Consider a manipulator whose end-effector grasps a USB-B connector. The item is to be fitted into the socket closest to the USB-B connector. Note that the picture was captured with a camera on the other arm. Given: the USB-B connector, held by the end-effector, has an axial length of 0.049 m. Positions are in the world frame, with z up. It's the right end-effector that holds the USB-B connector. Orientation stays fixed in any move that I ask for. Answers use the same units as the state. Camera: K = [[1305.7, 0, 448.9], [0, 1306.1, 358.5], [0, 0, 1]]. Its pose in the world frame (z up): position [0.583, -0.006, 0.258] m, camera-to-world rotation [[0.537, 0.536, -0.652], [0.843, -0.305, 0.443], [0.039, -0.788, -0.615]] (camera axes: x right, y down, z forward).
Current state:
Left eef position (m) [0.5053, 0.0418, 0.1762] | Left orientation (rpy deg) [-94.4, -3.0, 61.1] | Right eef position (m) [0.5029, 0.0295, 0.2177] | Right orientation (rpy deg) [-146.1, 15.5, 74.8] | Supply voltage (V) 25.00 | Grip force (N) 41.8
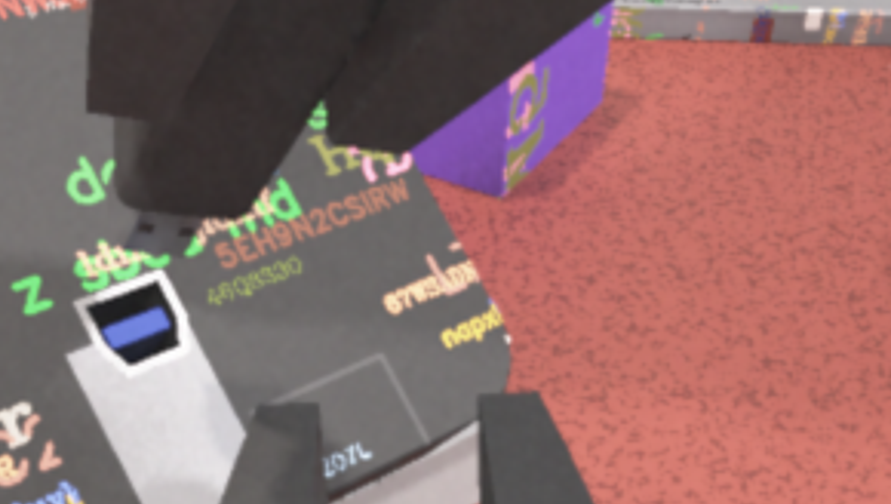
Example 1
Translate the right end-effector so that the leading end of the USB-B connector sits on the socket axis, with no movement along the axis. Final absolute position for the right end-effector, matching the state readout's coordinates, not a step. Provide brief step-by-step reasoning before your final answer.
Now at [0.5029, 0.0295, 0.2177]
Move by [0.0038, 0.0002, -0.0028]
x: 0.5029 + 0.0038 = 0.5067
y: 0.0295 + 0.0002 = 0.0297
z: 0.2177 - 0.0028 = 0.2149
Final answer: [0.5067, 0.0297, 0.2149]
